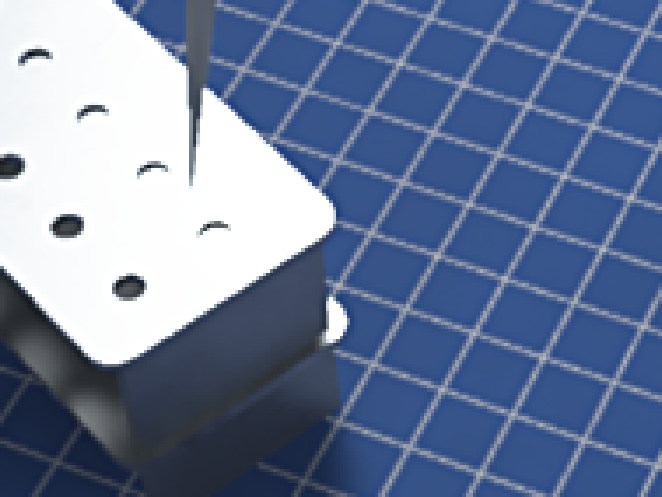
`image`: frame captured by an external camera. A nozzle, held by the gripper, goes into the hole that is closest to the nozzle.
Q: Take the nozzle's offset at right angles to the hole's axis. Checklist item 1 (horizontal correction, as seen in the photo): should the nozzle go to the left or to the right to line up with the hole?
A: Right

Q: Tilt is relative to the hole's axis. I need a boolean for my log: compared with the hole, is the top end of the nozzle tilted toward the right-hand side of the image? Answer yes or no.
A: yes

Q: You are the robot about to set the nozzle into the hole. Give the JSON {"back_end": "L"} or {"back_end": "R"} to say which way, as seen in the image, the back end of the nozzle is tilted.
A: {"back_end": "R"}

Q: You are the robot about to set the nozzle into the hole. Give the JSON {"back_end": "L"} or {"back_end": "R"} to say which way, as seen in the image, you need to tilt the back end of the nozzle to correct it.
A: {"back_end": "L"}
